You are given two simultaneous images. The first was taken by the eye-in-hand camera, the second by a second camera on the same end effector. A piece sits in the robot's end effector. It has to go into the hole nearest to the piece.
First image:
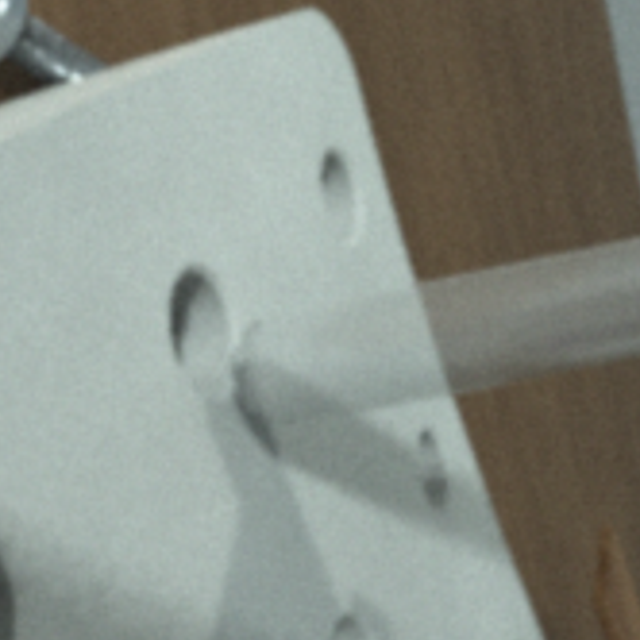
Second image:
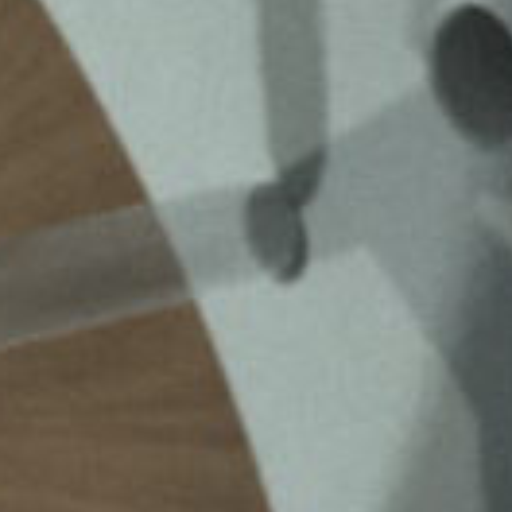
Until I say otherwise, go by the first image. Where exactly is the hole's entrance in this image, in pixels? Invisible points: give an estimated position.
x=207, y=332

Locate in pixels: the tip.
x=237, y=379

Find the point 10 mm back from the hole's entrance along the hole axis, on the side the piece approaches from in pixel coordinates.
x=323, y=309

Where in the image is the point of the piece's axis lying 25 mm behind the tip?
x=558, y=314

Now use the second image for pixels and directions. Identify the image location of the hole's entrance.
x=273, y=231

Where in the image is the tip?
x=285, y=221

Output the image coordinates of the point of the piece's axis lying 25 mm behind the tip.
x=59, y=278

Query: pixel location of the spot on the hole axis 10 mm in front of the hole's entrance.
x=196, y=266

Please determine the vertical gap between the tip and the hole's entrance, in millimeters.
1.1 mm

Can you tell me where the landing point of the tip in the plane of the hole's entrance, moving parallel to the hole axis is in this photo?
x=293, y=218

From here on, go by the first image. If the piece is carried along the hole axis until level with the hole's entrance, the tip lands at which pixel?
x=225, y=381

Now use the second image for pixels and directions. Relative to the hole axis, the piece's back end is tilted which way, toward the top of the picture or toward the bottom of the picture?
Up

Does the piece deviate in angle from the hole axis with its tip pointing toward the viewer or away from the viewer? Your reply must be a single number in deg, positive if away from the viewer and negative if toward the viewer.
+0.9

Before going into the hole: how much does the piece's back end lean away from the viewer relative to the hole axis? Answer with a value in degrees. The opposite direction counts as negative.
-0.9

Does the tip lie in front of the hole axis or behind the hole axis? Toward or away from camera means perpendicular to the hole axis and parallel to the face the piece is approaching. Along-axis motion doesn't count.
In front

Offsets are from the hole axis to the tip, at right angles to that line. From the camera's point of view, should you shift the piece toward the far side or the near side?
The far side

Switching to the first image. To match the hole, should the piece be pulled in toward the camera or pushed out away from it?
Pulled in

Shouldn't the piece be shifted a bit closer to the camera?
Yes
